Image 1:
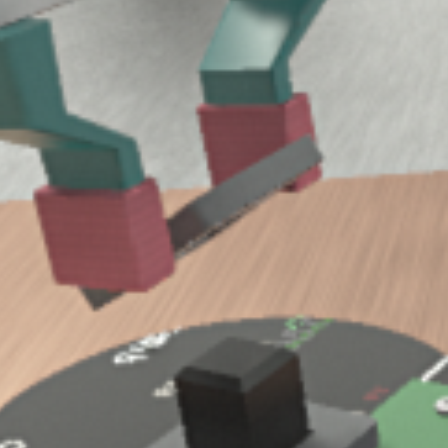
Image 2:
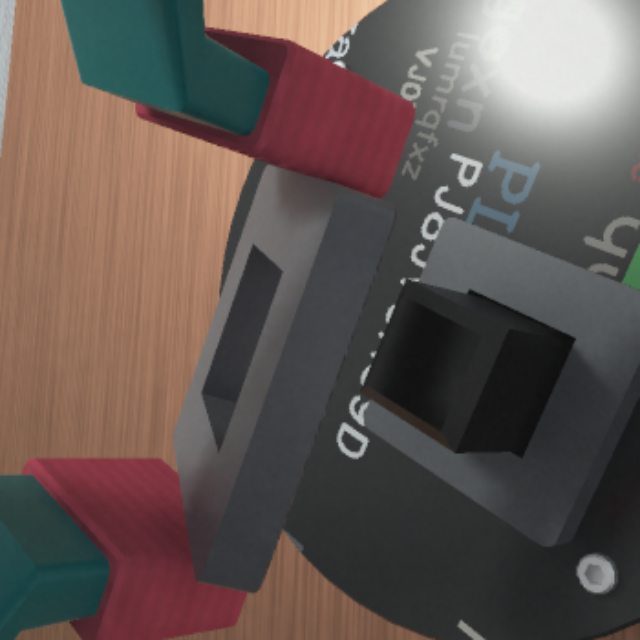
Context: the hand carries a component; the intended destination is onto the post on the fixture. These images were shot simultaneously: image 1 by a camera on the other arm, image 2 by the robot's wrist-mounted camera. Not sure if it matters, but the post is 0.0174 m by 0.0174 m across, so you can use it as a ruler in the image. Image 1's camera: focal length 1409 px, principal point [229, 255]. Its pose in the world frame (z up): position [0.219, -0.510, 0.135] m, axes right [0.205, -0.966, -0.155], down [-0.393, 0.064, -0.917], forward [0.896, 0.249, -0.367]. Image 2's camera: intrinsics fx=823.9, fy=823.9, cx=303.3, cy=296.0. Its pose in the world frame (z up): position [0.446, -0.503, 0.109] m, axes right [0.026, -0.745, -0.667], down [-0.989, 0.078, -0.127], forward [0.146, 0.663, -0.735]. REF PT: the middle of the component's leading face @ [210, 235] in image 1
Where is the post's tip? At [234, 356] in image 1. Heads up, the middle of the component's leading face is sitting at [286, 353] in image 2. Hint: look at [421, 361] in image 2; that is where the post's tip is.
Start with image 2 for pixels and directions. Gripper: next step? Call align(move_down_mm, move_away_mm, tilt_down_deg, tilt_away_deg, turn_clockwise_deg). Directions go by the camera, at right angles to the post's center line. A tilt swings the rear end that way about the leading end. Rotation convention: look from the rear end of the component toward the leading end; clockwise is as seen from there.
align(-0.9, -0.3, 10, -31, 3)
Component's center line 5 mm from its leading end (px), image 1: [195, 213]
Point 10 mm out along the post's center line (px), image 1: [226, 309]
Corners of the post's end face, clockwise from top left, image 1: [185, 365], [228, 336], [282, 346], [240, 377]
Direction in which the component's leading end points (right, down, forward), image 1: [0.55, 0.83, -0.02]
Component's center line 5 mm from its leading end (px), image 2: [243, 340]
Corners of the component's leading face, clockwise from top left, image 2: [307, 178], [402, 206], [257, 602], [213, 446]
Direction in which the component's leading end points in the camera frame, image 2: [0.92, 0.29, 0.26]
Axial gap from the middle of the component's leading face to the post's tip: 25.4 mm
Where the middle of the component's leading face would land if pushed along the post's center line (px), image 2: [418, 368]
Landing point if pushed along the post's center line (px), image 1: [231, 358]
